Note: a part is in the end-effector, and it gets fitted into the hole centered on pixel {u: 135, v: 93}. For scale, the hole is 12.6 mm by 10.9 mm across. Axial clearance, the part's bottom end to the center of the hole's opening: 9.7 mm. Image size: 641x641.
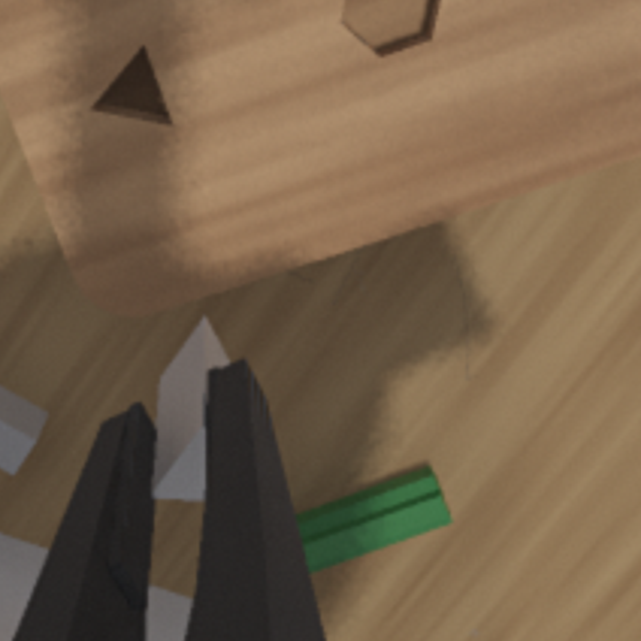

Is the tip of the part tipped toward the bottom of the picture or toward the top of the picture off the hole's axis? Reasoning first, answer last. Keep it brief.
Tip at (202,359)
30 mm back along its center line: (199,458)
If it were straight, that would be at (187,442)
The difference has a component of 16.3 px toward the bottom of the picture
At about 7.44 px/mm, that's 16.3 / 7.44 = 2.2 mm
Its rear end leans asin(2.2 / 30) = 4° that way, so its tip points toward the top of the picture
Final answer: Up
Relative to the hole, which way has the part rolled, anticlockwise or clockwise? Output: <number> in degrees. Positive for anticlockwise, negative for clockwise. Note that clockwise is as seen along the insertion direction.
7
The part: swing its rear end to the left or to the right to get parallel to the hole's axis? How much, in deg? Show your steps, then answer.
Tip at (202,359)
30 mm back along its center line: (199,458)
If it were straight, that would be at (187,442)
The difference has a component of 12.4 px to the right
At about 8.04 px/mm, that's 12.4 / 8.04 = 1.5 mm
Its rear end leans asin(1.5 / 30) = 3° that way, so its tip points to the left
Final answer: Left, 3°
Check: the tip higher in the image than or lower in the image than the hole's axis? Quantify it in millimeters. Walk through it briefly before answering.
Tip at (202,359), hole at (135,93)
Gap along the axis ≈ 9.7 mm
Pushed straight in, it lands at (206,337)
Its miss has a component of 242.9 px toward the bottom of the picture
Scale that way ≈ 6.55 px/mm
Offset = 242.9 / 6.55 = 37.1 mm
Final answer: Lower, 37.1 mm
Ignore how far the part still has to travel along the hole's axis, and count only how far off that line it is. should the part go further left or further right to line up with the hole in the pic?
further left
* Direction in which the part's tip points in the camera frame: [0.00, -0.34, 0.94]
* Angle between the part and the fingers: 0°
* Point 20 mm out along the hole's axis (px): (118,117)
